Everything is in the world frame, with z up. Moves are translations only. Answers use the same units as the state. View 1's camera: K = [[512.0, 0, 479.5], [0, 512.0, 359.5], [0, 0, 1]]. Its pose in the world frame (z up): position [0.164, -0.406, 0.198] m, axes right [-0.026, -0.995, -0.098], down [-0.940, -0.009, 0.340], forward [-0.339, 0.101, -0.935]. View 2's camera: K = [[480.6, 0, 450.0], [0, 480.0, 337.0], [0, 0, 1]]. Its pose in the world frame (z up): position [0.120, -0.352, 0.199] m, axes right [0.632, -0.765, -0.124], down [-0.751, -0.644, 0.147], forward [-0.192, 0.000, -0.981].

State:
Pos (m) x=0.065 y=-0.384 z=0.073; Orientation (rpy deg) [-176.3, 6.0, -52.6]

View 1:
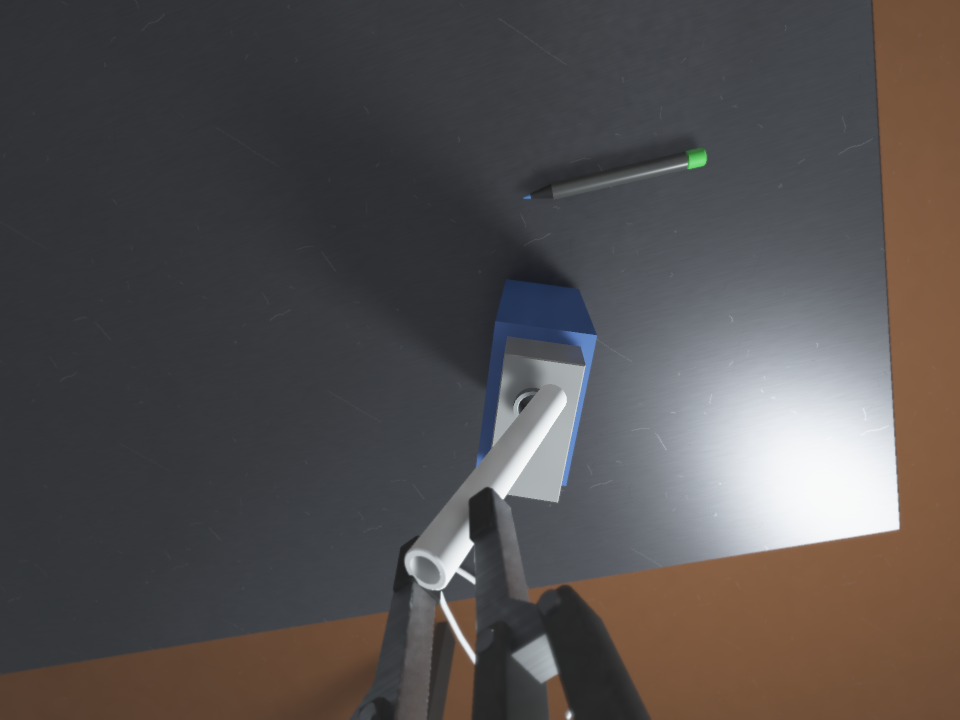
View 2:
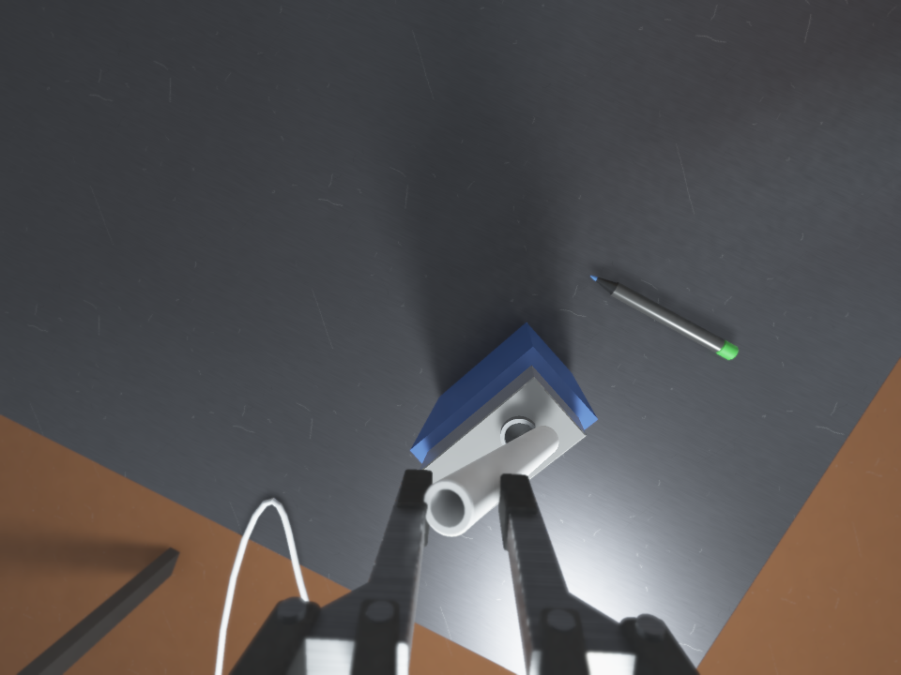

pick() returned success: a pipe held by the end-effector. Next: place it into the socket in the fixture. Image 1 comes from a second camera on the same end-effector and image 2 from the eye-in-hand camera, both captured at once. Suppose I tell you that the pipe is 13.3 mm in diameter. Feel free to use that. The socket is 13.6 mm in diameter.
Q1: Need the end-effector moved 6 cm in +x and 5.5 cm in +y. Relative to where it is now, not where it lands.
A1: x=0.060 y=0.055 z=0.000
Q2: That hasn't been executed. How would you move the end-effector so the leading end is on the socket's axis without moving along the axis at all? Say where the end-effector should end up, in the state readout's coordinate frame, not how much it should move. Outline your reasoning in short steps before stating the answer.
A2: Now at x=0.065 y=-0.384 z=0.073
Move by x=-0.007 y=0.008 z=0.000
x: 0.065 - 0.007 = 0.058
y: -0.384 + 0.008 = -0.376
z: 0.073 + 0.000 = 0.073
So: x=0.058 y=-0.376 z=0.073
